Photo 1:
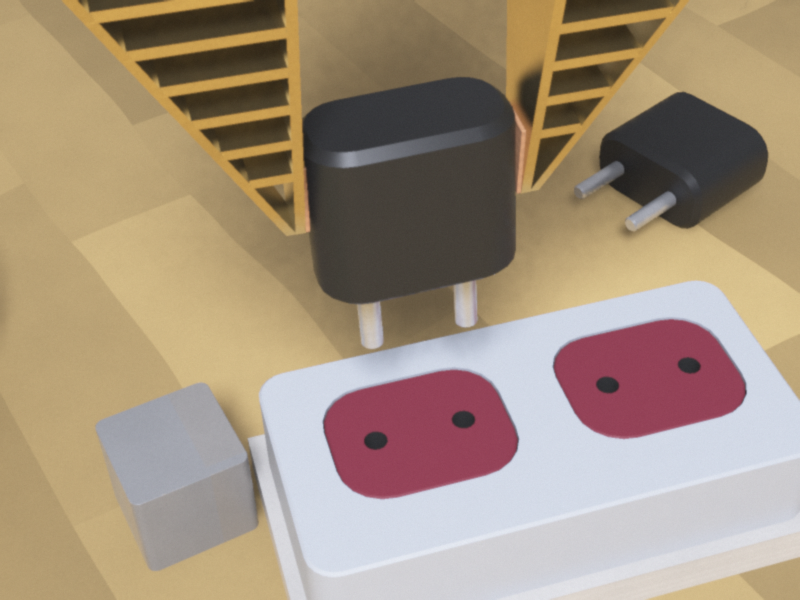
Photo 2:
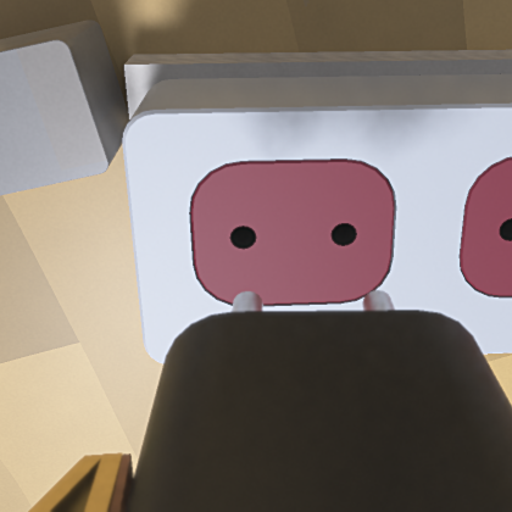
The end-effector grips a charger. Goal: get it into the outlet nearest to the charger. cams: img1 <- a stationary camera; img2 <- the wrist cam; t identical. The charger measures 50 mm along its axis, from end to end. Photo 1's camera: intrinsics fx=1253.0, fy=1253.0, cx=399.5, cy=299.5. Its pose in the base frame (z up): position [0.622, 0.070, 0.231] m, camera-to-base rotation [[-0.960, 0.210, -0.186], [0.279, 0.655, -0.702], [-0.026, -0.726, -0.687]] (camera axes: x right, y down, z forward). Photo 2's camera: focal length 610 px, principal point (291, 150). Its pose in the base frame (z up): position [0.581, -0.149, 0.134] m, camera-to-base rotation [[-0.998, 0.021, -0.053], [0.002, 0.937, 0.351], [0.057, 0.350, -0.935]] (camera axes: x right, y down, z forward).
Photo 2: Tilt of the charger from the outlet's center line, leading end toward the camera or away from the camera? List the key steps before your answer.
Leading end at (312, 302)
30 mm back along its center line: (333, 459)
If it were straight, that would be at (338, 474)
The difference has a component of 14.7 px toward the camera
At about 7.41 px/mm, that's 14.7 / 7.41 = 2.0 mm
Its tail end leans asin(2.0 / 30) = 4° that way, so its leading end points away from the camera
So: away
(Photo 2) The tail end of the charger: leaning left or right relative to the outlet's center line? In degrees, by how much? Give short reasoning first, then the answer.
Leading end at (312, 302)
30 mm back along its center line: (333, 459)
If it were straight, that would be at (338, 474)
The difference has a component of 3.5 px left
At about 9.88 px/mm, that's 3.5 / 9.88 = 0.4 mm
Its tail end leans asin(0.4 / 30) = 1° that way, so its leading end points right
So: left, 1°
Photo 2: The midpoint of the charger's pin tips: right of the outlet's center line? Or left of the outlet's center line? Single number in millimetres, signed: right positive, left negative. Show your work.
Leading end at (312, 302), outlet at (293, 236)
Gap along the axis ≈ 25.5 mm
Pushed straight in, it lands at (300, 222)
Its miss has a component of 8.3 px right
Scale that way ≈ 5.33 px/mm
Offset = 8.3 / 5.33 = 1.6 mm
So: 1.6
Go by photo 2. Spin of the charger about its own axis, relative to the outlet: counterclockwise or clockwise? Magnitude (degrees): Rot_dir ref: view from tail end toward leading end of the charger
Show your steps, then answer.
Across its leading end, its midline runs from (233, 302) to (390, 301)
Matched to the outlet, that would run from (233, 304) to (390, 300)
So it's rolled about 1° clockwise
So: clockwise, 1°
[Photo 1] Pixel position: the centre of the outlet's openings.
(419, 430)
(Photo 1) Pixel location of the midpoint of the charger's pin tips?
(419, 332)
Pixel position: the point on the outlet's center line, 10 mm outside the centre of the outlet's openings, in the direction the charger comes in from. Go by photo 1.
(419, 397)
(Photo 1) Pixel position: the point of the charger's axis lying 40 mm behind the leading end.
(407, 161)
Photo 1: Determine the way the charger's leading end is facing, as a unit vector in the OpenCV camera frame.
[0.06, 0.76, 0.64]
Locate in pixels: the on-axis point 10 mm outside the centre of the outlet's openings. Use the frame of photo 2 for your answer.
(297, 263)
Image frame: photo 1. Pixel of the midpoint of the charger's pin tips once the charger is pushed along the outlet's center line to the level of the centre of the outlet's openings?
(421, 418)
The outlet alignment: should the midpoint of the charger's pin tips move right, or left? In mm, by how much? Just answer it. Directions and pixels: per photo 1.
left, 0.4 mm
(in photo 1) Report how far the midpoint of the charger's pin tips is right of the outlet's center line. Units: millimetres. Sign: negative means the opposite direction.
0.4
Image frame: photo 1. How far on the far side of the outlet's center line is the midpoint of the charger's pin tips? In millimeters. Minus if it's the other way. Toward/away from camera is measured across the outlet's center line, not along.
3.0
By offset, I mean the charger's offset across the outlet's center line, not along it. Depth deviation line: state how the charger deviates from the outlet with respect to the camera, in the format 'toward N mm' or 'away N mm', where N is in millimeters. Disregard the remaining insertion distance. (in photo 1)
away 3.0 mm
